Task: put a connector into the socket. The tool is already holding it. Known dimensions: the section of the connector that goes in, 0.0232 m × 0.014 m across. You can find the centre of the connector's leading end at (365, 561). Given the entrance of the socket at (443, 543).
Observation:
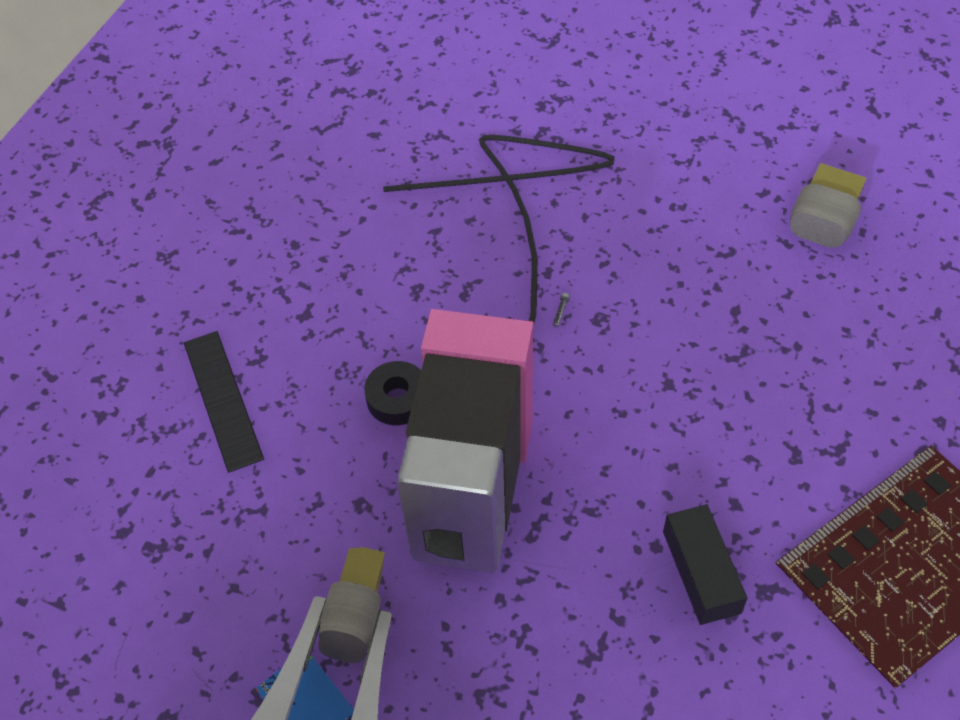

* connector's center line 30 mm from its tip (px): (346, 631)
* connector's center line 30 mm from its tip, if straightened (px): (347, 633)
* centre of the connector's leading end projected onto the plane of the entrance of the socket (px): (370, 542)
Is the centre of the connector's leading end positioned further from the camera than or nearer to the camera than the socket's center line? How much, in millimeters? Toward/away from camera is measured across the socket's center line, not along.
further, 15 mm
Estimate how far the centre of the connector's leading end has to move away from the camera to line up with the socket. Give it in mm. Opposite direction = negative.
-15
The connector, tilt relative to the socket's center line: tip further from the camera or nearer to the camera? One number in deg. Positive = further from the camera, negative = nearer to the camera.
4
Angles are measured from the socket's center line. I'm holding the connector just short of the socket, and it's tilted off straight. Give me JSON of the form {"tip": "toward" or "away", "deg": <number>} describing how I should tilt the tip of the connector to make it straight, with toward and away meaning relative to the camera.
{"tip": "toward", "deg": 4}
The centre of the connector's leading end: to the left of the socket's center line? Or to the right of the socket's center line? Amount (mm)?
left, 28 mm
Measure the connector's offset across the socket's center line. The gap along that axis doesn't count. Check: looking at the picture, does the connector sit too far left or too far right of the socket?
Too far left
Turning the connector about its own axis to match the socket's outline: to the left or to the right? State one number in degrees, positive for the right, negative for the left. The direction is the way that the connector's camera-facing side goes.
-9
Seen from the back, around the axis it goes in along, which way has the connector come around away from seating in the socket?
Clockwise
